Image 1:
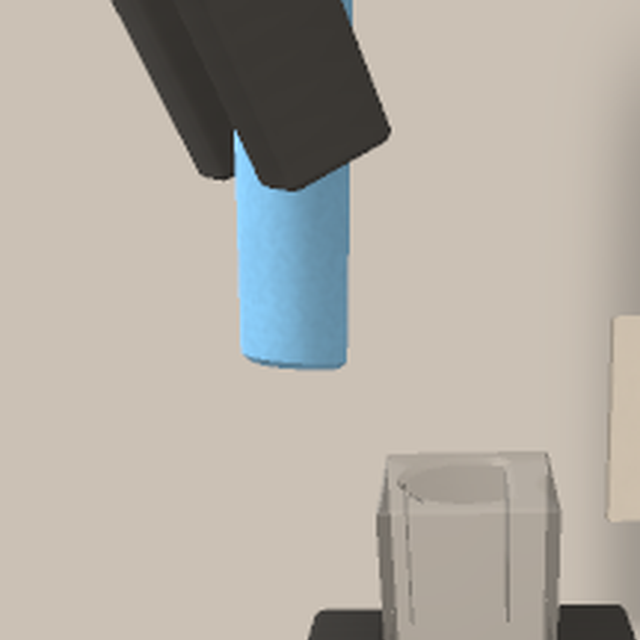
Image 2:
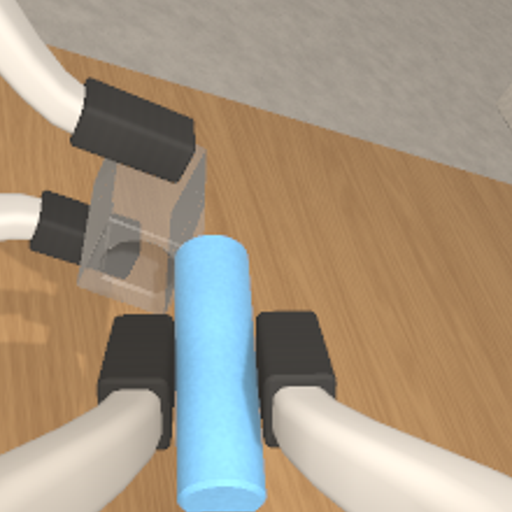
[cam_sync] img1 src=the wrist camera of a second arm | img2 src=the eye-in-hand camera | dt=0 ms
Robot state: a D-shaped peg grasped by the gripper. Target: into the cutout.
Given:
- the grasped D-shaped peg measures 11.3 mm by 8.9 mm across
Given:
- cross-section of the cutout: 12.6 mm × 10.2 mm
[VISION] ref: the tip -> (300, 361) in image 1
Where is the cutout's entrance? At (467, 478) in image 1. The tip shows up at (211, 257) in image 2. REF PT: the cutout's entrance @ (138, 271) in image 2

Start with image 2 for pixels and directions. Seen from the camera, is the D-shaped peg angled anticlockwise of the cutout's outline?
Yes
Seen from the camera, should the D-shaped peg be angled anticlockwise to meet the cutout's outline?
No
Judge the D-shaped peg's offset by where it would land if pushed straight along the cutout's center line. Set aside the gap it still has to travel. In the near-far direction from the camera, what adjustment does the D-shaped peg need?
Move it farther from the camera.
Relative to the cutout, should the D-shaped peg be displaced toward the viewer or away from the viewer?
Away from the viewer
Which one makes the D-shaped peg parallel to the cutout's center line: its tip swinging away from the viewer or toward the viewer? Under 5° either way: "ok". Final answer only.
away
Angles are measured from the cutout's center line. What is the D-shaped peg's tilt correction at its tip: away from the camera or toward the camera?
The tip needs 7° away from the camera.
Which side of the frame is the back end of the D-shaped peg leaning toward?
Right
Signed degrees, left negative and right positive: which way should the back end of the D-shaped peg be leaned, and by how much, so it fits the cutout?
-3°
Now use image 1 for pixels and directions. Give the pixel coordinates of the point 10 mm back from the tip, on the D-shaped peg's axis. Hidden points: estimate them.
(300, 249)
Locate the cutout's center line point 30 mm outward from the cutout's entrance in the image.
(461, 122)
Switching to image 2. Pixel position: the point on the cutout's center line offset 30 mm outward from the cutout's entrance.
(124, 407)
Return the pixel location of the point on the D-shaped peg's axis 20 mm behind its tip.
(215, 365)
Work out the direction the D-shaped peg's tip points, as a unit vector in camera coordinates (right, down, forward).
[-0.03, -0.85, 0.53]
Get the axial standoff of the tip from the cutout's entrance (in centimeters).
1.0 cm
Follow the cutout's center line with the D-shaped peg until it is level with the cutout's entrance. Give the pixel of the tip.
(211, 216)
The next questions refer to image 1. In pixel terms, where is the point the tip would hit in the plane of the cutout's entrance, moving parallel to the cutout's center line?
(310, 460)
